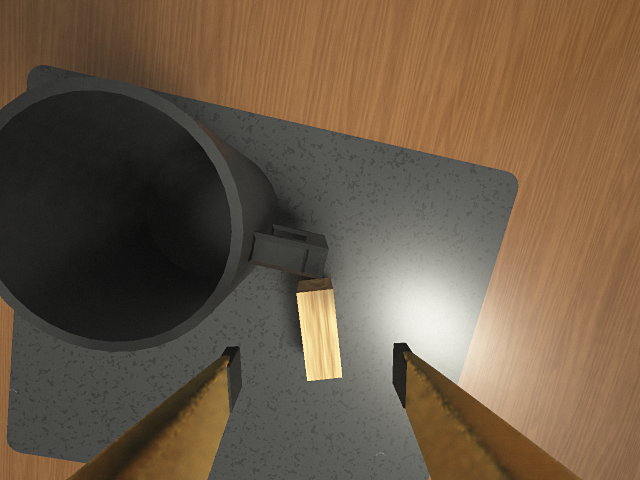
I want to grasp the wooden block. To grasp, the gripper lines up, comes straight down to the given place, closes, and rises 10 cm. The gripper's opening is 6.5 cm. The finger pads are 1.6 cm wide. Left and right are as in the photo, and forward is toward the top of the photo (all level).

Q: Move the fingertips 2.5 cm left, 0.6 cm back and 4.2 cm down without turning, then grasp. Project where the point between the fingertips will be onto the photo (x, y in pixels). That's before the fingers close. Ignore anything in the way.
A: (274, 330)

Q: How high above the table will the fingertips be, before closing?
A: 1.5 cm

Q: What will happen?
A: A finger hits the wooden block on the way in.

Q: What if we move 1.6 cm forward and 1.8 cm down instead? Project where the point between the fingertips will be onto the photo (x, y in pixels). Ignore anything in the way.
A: (316, 312)

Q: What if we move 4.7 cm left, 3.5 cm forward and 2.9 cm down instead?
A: (227, 269)

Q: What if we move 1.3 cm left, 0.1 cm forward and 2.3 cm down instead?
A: (291, 334)

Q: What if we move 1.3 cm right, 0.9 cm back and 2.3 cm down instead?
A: (341, 352)
